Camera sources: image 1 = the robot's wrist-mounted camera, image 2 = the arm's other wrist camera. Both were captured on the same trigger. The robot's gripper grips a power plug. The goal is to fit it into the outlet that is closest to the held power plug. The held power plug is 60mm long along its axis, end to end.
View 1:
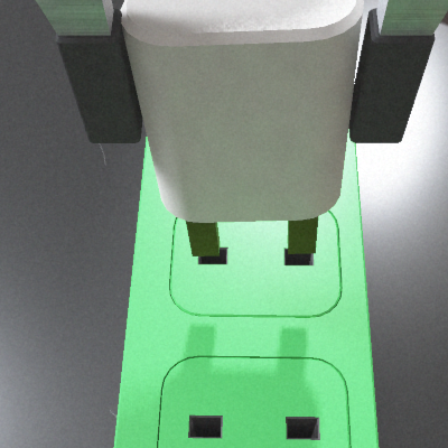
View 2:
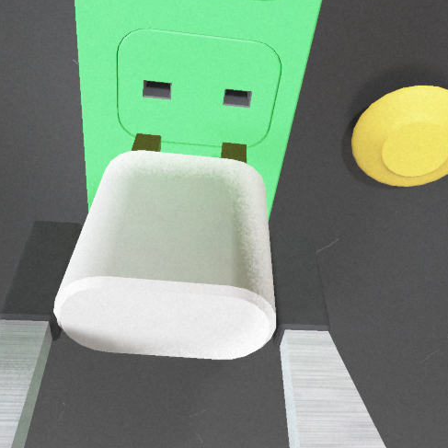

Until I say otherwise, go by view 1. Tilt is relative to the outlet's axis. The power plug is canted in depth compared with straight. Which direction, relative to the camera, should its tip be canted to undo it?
Away from the camera
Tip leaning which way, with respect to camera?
Toward the camera.
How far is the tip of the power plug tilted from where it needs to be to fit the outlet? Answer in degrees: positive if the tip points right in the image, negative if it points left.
+3°
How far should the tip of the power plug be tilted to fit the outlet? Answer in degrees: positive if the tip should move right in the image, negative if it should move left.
-3°
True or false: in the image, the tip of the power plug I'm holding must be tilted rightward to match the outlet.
False
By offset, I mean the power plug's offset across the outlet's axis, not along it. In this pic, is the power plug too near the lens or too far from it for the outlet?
Too near
